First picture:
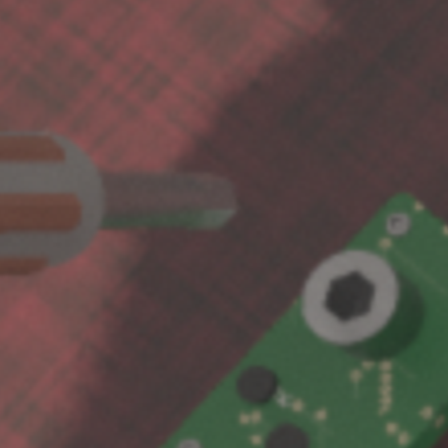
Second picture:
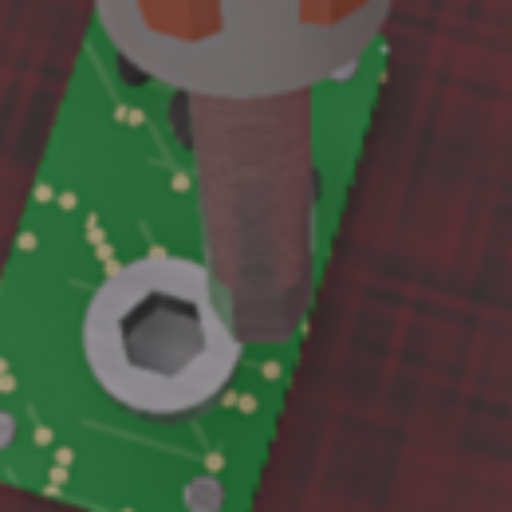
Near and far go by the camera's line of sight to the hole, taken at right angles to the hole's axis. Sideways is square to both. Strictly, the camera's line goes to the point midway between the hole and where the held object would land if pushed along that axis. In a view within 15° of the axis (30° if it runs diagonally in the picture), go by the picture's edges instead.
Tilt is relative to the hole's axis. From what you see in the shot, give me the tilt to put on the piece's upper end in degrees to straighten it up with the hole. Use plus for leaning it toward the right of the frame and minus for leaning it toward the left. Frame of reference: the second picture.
2°
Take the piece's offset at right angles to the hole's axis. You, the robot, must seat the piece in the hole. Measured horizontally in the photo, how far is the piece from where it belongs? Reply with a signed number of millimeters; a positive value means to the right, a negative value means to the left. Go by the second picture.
+11 mm
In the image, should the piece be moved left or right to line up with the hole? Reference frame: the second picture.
Left
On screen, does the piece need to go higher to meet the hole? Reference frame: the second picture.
Yes
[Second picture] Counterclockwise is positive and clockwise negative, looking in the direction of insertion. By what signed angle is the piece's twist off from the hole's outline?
+17°
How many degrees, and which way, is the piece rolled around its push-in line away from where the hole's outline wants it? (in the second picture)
17° counterclockwise.
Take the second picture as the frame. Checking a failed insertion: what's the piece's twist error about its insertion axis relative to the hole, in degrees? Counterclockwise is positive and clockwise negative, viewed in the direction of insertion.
17°
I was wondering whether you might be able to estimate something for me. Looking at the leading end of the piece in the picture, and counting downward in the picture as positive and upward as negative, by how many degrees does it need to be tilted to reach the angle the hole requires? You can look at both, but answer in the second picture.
-20°
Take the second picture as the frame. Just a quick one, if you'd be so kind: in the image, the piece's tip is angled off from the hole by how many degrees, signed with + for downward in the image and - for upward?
+20°
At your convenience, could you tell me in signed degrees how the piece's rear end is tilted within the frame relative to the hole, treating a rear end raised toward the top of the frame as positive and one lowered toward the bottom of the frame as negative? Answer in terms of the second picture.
+20°
